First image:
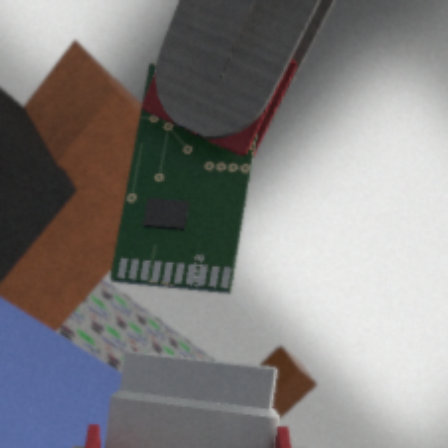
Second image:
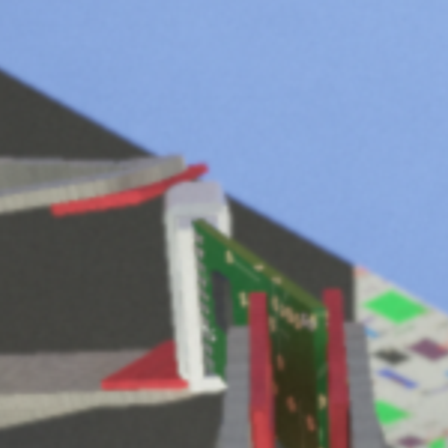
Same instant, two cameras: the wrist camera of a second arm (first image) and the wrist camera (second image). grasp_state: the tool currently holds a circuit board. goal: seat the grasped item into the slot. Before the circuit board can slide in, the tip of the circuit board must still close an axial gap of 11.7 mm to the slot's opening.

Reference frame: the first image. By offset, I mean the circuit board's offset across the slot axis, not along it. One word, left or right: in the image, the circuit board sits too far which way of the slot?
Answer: left
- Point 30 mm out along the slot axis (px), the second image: (213, 391)
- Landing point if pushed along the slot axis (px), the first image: (161, 354)
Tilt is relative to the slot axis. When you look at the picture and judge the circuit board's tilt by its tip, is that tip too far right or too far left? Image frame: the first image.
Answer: The tip is too far left.
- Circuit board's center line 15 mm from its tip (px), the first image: (183, 205)
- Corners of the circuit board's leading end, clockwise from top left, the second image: (190, 219), (202, 217), (216, 361), (205, 363)
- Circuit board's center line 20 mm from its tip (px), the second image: (254, 337)
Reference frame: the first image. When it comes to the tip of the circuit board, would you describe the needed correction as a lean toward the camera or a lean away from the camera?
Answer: Away
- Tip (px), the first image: (169, 286)
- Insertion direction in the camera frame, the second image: [-0.05, -0.37, 0.93]
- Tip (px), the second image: (203, 292)
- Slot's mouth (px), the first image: (201, 359)
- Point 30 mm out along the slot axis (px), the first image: (224, 179)
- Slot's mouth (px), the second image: (204, 311)
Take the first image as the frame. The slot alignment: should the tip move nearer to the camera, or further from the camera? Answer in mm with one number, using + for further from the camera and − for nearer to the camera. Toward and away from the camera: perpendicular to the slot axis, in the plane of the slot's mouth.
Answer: -1
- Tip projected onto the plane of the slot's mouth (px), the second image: (201, 267)
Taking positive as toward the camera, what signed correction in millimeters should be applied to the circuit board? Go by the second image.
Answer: -7 mm
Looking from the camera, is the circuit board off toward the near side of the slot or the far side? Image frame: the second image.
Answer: Near side
